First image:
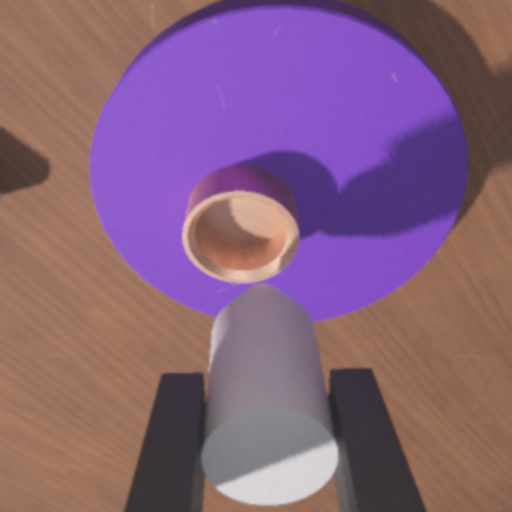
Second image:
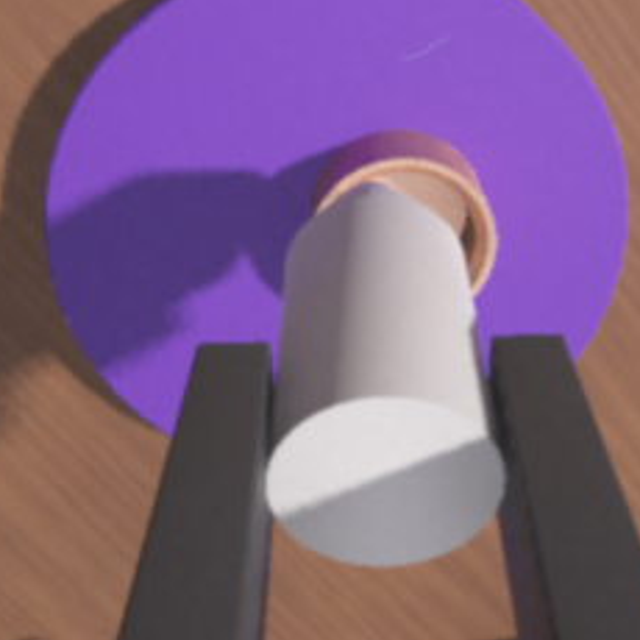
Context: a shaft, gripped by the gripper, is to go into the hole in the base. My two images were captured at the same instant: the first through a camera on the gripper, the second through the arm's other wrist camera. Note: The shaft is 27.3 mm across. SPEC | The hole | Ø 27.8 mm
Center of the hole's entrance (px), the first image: [240, 240]
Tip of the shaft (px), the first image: [261, 298]
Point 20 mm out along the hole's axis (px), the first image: [238, 287]
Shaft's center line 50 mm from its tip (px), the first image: [269, 441]
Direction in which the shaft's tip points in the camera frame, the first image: [-0.02, -0.41, 0.91]
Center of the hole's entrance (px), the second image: [403, 246]
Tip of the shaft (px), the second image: [371, 207]
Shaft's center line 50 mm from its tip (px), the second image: [384, 454]
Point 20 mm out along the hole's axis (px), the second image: [414, 306]
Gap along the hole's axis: 10.7 mm
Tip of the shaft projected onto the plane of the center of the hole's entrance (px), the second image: [368, 180]
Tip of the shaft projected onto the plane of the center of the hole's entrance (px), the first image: [261, 273]
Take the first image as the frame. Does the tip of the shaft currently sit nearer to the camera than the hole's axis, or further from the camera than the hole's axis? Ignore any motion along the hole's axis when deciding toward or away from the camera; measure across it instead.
Further
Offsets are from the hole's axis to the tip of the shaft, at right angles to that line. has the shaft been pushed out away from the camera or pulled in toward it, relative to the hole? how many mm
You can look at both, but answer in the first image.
pushed out away from the camera, 13.1 mm
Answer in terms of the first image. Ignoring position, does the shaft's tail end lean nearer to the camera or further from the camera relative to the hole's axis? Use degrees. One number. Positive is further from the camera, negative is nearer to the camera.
-9
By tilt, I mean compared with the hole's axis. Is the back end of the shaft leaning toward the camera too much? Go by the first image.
Yes
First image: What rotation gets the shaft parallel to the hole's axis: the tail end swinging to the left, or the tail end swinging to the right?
Left
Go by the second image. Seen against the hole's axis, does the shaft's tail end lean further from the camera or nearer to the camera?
Further
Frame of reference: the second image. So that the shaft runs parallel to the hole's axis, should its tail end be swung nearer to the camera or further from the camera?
Nearer
